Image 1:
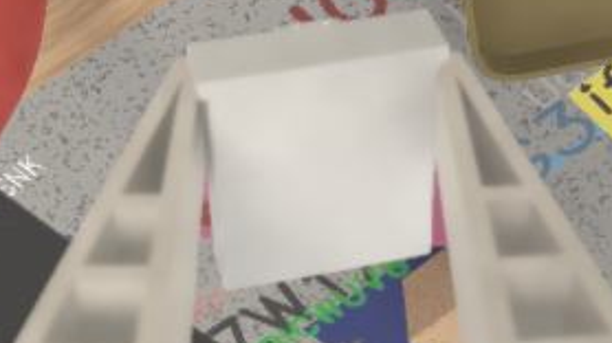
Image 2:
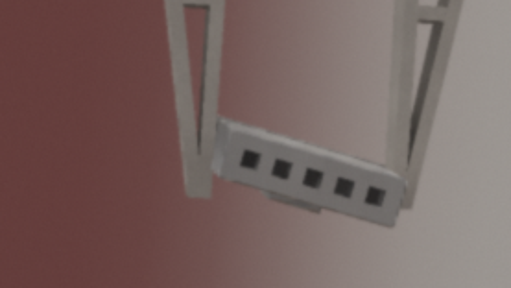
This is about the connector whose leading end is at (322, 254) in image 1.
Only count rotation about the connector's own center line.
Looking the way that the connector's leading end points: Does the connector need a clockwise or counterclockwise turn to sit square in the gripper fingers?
Clockwise

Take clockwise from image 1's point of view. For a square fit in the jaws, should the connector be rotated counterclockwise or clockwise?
Clockwise

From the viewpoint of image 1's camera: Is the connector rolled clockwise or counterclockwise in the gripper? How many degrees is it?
13° counterclockwise

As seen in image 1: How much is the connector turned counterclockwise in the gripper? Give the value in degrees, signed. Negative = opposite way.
13
